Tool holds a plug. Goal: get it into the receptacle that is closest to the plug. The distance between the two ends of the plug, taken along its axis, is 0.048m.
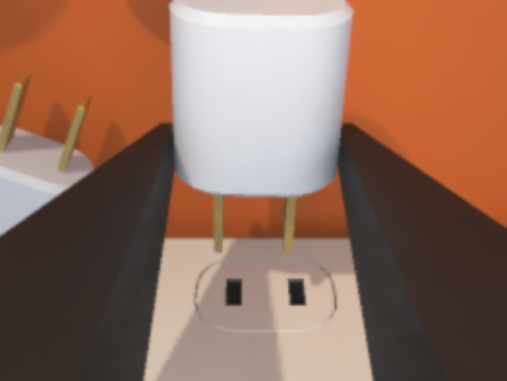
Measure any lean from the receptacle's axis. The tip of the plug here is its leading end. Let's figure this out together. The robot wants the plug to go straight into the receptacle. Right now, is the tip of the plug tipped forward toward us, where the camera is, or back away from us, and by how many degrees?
Back away from us, 3 degrees.
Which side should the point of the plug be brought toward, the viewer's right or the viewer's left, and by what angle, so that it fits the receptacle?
The viewer's right, 2°
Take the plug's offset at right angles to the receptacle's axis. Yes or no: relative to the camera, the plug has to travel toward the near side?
No
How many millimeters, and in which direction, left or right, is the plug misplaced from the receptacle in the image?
2.4 mm, left
